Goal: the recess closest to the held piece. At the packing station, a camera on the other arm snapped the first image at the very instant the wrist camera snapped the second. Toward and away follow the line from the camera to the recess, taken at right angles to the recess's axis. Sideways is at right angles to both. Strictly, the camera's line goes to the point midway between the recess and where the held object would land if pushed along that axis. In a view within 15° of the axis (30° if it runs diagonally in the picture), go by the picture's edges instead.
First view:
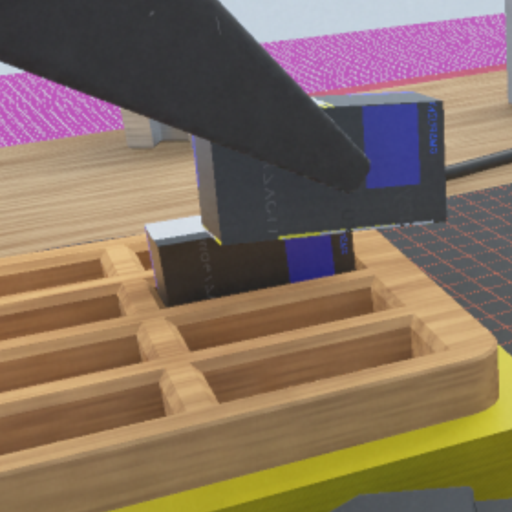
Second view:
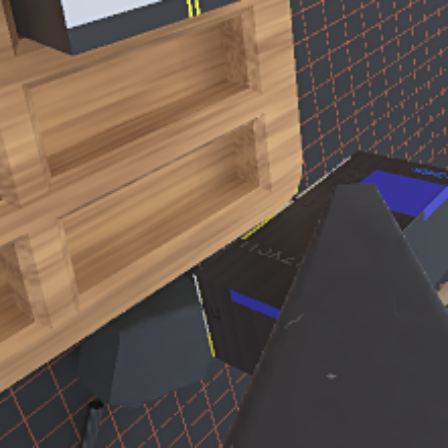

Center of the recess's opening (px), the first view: (321, 356)
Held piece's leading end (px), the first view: (326, 224)
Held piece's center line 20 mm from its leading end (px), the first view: (320, 126)
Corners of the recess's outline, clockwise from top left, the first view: (200, 364), (409, 318), (438, 347), (219, 399)
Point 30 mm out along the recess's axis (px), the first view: (304, 225)
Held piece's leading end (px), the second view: (293, 241)
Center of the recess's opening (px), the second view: (179, 203)
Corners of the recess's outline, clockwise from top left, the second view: (66, 223), (258, 124), (265, 189), (84, 299)
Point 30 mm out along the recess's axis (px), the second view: (278, 257)
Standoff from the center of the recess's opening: 29 mm
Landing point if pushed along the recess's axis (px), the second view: (197, 192)
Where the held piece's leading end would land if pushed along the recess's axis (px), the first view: (341, 350)

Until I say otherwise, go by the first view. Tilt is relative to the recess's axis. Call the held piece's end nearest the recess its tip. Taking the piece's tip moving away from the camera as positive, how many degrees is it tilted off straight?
-6.5°

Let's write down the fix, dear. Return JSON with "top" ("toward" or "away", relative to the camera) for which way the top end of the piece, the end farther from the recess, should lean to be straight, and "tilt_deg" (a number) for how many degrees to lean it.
{"top": "toward", "tilt_deg": 6.5}

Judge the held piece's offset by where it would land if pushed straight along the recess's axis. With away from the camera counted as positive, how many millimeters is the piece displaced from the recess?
2 mm

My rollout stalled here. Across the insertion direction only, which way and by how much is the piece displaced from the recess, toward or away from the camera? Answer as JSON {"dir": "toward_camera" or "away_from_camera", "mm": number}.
{"dir": "away_from_camera", "mm": 2}

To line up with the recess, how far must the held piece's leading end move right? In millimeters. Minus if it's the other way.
-4

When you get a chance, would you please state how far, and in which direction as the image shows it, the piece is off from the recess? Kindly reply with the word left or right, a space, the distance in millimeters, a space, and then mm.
right 4 mm

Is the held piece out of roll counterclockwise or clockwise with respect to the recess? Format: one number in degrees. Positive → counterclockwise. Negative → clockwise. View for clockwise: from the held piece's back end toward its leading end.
+0.6

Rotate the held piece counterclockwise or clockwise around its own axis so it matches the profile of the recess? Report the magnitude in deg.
Clockwise, 0.6°

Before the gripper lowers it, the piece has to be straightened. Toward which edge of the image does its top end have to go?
Left

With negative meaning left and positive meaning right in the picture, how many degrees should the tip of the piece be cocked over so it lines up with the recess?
2.7°

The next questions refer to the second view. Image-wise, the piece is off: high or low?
High
